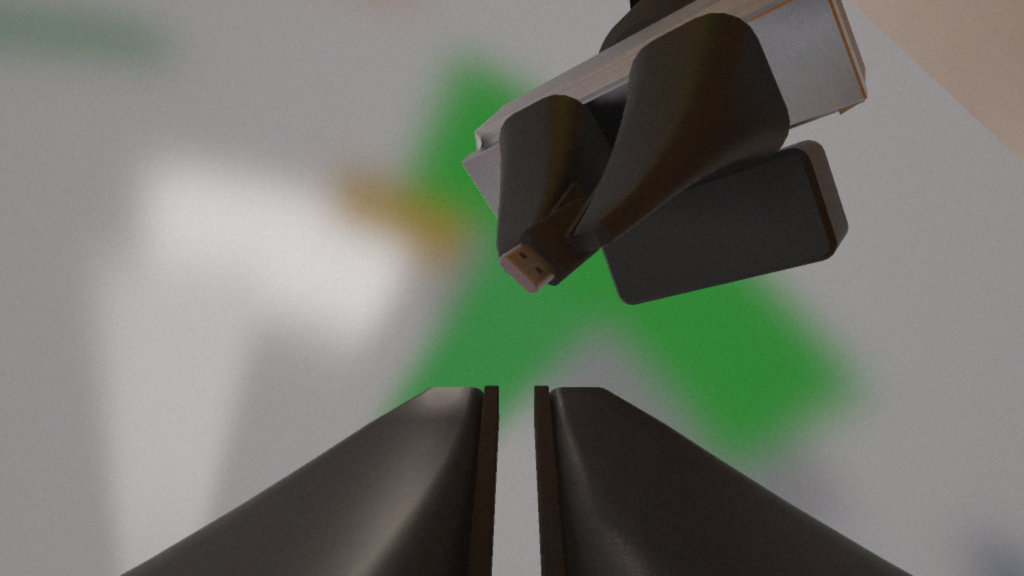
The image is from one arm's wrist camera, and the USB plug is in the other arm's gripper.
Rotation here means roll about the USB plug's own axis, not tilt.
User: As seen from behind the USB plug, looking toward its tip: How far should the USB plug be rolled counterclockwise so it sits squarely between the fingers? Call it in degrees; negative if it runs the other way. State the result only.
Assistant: 28

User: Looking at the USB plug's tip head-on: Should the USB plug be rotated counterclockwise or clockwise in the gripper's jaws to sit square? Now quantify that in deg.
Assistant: 28° clockwise

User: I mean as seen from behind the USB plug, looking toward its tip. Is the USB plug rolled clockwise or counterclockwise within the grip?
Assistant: Clockwise
